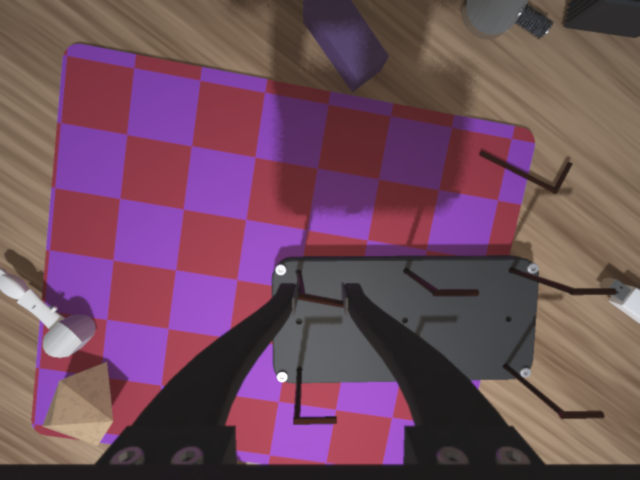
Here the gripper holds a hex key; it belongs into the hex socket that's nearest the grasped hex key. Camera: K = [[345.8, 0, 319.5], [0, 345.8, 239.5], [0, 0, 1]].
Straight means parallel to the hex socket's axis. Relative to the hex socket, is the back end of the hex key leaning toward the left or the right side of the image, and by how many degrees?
Toward the right side, 3 degrees
